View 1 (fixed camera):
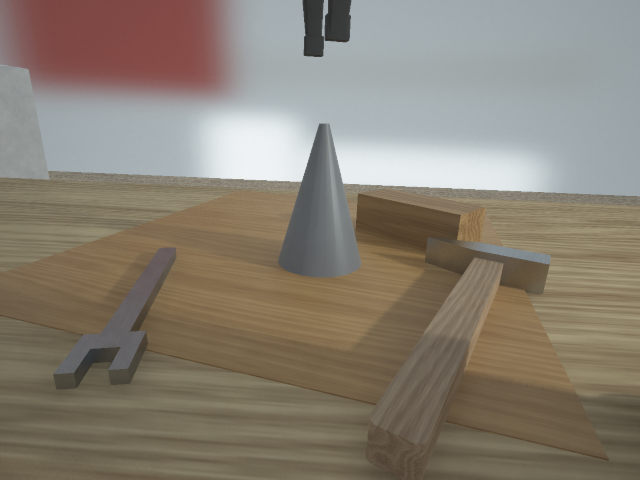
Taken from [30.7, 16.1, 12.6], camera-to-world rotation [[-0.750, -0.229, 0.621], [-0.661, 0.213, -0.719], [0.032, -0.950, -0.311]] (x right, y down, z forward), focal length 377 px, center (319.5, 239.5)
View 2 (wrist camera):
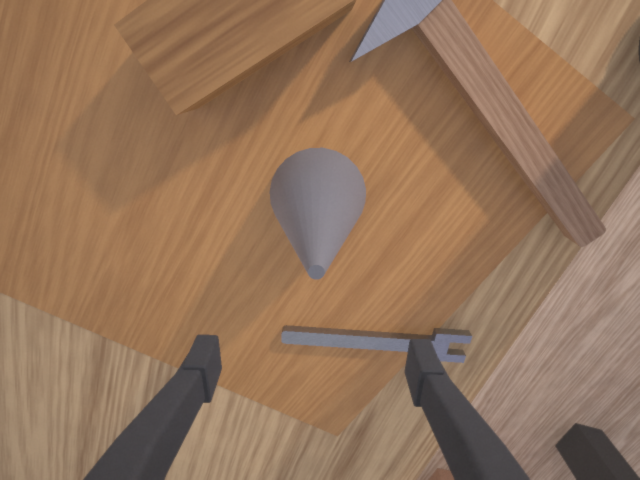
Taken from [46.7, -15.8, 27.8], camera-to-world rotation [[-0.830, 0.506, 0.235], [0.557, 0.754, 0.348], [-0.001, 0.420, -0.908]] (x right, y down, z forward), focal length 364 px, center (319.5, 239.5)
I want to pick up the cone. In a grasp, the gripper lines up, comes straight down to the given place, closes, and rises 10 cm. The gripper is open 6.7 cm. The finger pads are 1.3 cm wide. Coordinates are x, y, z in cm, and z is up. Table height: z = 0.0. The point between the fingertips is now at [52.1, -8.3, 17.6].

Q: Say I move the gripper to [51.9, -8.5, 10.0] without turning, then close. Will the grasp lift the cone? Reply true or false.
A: true

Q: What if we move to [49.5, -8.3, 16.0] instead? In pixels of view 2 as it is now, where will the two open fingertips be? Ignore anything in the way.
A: [281, 294] and [456, 298]

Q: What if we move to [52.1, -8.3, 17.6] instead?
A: [219, 353] and [405, 356]
